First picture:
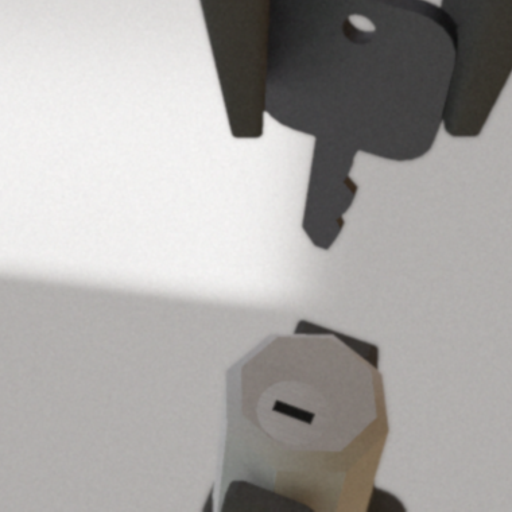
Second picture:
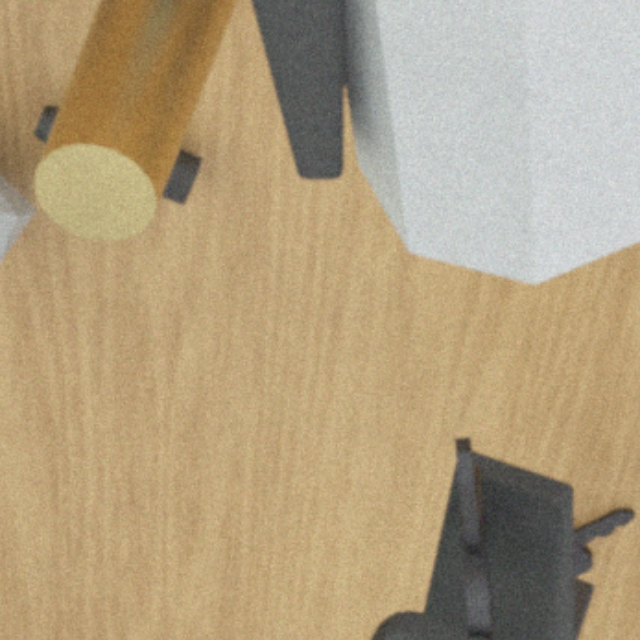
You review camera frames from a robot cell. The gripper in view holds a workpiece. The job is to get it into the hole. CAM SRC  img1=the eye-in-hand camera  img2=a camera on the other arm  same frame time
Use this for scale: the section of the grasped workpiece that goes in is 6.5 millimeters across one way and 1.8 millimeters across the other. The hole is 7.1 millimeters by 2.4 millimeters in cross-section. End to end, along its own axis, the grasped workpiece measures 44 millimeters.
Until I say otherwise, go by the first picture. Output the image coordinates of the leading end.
[323, 244]
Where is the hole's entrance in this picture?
[293, 412]
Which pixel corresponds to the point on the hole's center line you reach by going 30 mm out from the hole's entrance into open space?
[313, 304]
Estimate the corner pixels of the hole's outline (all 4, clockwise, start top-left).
[276, 399], [315, 413], [311, 425], [271, 410]
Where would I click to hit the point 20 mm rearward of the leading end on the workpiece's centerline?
[341, 141]
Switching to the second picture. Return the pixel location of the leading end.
[463, 445]
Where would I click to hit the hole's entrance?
[470, 181]
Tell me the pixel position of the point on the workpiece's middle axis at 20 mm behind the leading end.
[472, 527]
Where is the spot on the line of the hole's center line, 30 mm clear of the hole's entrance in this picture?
[485, 360]
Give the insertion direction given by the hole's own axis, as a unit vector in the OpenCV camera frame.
[-0.12, -0.62, -0.77]
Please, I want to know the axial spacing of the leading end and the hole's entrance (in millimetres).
47.9 mm
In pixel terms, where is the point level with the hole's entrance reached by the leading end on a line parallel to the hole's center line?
[434, 180]
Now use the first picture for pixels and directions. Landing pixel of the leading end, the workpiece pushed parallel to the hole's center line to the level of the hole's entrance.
[289, 428]
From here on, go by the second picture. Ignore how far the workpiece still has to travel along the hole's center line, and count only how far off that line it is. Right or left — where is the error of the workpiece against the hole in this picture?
Left
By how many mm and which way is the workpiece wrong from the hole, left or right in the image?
3.3 mm left
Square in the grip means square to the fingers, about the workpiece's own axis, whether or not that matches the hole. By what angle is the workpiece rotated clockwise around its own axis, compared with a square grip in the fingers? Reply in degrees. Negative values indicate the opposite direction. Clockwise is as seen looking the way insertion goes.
22
